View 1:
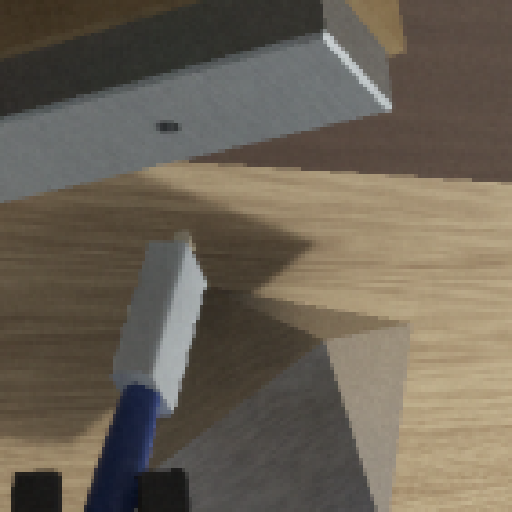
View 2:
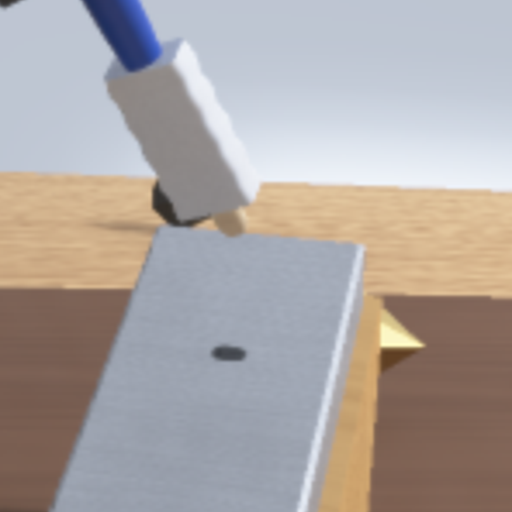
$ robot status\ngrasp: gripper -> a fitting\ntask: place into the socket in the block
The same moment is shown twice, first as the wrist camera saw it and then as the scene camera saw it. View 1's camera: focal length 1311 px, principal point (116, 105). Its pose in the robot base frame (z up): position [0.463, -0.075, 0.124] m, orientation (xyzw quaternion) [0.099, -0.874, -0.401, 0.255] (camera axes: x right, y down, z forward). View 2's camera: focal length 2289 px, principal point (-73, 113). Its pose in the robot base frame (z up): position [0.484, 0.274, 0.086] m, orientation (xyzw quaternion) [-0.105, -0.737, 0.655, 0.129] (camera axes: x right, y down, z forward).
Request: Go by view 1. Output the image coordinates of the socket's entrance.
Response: (167, 127)

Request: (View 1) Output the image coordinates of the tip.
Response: (184, 236)

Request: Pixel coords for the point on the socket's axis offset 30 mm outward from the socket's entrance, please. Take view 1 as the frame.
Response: (180, 343)

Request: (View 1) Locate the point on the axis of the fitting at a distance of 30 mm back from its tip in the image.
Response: (130, 435)

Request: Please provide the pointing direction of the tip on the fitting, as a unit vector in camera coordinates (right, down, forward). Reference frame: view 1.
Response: [0.25, -0.70, 0.67]

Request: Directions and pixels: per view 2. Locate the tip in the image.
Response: (237, 231)

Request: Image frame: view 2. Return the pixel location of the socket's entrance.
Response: (229, 353)

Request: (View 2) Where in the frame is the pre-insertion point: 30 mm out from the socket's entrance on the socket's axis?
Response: (230, 126)

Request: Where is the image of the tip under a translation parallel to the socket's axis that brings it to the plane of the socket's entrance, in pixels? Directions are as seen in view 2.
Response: (236, 348)

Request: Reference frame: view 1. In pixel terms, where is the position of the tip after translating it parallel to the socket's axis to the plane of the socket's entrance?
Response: (178, 126)

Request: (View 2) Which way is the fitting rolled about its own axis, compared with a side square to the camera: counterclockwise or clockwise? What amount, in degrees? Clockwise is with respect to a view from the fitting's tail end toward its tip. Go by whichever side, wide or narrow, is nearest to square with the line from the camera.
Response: Can't tell exactly from this view: probably between 46° clockwise and 1° counterclockwise. I'd look again from closer, or from another side.

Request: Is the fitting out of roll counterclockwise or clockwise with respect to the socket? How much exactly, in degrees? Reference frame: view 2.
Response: Unclear from this view: probably between 11° clockwise and 26° counterclockwise. I'd look again from closer, or from another side.

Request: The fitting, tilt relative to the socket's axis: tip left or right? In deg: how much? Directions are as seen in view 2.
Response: right, 25°

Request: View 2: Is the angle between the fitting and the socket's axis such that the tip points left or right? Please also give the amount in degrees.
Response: right, 25°

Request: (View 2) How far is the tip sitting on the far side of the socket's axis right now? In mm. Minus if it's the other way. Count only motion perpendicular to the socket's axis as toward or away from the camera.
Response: +1.2

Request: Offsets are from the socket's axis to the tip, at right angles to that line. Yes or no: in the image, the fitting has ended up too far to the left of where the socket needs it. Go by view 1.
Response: No

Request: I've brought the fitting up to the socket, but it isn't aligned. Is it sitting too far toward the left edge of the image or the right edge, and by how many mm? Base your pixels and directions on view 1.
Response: The right edge, 1.5 mm

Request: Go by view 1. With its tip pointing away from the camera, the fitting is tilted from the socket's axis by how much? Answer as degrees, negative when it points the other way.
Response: +20

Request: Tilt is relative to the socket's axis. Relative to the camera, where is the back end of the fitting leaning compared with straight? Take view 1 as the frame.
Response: Toward the camera
